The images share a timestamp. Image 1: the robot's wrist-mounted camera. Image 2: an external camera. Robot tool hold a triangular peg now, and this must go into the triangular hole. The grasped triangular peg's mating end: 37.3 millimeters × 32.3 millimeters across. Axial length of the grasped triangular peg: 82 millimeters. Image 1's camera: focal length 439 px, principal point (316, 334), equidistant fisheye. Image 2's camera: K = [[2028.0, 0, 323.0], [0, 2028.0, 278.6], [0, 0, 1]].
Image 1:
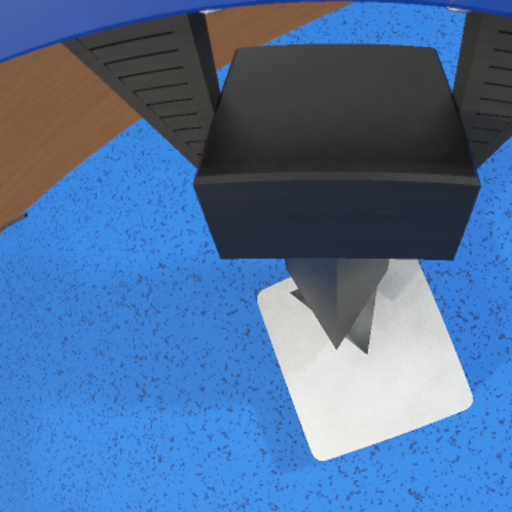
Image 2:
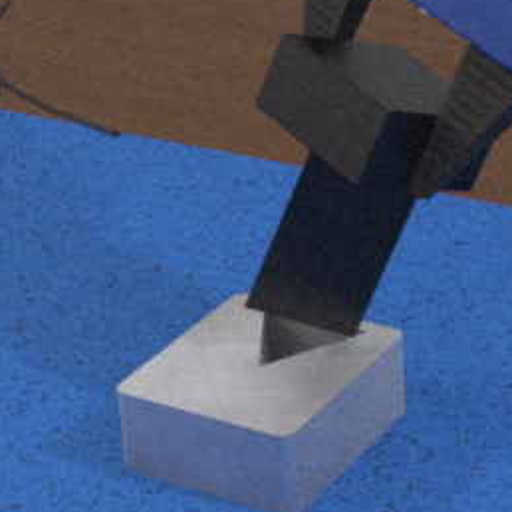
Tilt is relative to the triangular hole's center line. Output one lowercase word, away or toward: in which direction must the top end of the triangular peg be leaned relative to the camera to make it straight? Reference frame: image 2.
toward
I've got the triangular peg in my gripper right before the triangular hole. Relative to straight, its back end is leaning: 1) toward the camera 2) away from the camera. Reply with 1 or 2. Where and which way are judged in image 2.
2
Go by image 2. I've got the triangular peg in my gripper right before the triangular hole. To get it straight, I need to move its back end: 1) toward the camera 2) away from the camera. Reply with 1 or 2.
1
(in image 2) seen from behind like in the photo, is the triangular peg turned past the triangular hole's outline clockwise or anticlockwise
clockwise
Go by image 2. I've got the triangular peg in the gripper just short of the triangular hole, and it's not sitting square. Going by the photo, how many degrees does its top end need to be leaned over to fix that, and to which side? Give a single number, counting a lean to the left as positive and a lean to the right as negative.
25°
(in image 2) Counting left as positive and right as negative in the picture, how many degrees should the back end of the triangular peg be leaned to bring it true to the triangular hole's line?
25°
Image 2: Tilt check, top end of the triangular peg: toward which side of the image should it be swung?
Left
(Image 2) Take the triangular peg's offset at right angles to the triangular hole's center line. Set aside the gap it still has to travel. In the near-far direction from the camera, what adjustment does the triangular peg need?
Move it nearer the camera.
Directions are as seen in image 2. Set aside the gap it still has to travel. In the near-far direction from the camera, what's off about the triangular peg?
It's too far from the camera.
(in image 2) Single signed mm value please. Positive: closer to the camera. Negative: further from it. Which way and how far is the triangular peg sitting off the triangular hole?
-1.2
